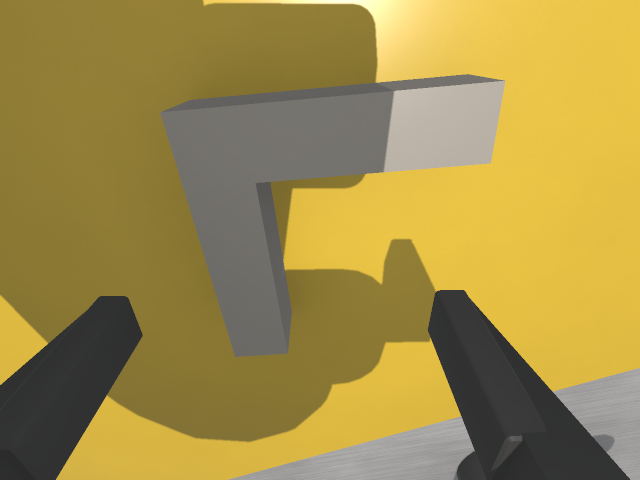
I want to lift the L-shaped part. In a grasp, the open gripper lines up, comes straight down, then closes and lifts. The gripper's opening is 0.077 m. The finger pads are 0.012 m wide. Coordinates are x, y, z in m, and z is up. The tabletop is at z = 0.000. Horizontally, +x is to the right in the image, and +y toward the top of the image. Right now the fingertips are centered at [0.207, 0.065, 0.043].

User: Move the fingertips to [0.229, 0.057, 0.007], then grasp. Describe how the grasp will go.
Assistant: A finger hits the L-shaped part on the way in.

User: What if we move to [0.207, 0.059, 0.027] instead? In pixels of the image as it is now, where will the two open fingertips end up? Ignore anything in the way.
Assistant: [165, 295] and [412, 290]

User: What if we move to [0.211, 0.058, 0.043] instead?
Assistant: [155, 333] and [439, 328]

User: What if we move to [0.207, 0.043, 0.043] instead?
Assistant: [157, 372] and [418, 367]

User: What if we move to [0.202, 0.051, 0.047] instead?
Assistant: [124, 364] and [407, 359]
